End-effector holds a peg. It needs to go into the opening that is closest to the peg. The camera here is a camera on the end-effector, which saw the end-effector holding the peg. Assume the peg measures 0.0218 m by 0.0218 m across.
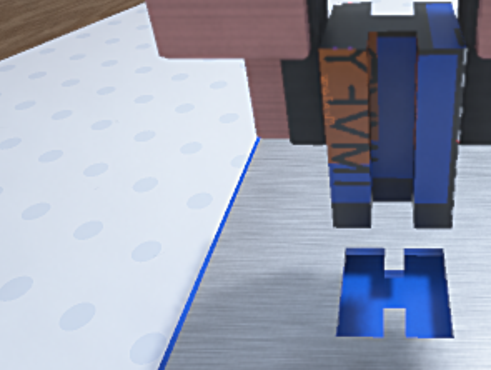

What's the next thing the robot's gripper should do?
It's lined up and straight, so slide it straight in.

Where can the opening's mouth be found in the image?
(394, 288)

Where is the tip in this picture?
(392, 189)

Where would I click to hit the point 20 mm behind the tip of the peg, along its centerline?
(392, 103)

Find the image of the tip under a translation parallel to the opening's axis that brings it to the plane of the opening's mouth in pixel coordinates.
(392, 288)

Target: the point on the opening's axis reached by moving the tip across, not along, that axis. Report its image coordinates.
(394, 190)
